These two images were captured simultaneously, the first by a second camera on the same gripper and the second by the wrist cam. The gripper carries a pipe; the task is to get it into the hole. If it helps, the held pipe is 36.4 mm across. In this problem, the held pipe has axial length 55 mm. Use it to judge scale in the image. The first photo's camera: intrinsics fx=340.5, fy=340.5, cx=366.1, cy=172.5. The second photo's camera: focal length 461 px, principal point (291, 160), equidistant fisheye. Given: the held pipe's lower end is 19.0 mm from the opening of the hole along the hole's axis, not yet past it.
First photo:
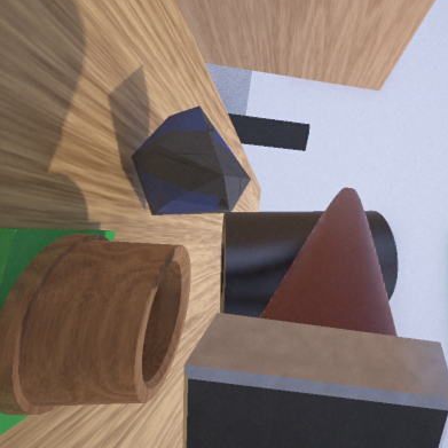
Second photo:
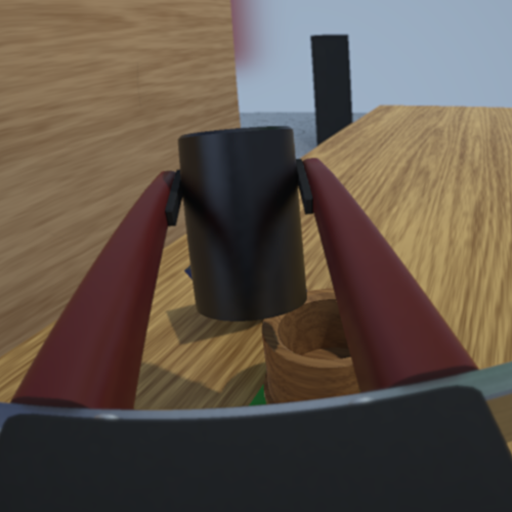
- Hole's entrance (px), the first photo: (169, 317)
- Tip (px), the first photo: (222, 269)
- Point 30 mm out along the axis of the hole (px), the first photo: (256, 318)
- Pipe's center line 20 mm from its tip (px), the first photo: (285, 264)
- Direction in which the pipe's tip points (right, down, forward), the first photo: [-0.91, -0.04, -0.42]
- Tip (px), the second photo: (251, 301)
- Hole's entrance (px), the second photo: (331, 322)
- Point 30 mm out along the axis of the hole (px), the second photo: (328, 249)
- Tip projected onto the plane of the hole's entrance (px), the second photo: (257, 346)
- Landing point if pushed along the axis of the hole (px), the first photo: (157, 266)
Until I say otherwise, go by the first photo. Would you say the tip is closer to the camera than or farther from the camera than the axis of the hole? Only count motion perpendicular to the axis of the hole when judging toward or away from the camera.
Closer
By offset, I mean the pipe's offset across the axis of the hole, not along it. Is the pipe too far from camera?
No
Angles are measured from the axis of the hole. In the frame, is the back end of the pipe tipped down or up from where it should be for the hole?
up
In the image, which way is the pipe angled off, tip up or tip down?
Tip down
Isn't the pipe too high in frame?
Yes
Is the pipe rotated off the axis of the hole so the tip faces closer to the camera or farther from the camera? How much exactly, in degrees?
Closer, 11°
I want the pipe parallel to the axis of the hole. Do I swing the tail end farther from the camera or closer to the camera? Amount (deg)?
Closer, 11°
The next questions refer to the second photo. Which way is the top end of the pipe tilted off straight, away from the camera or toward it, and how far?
Away from the camera, 13 degrees
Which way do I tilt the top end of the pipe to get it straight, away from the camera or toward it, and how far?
Toward the camera, 13 degrees
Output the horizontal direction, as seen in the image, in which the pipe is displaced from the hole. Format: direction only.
left
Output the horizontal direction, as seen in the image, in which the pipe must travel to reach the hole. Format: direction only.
right
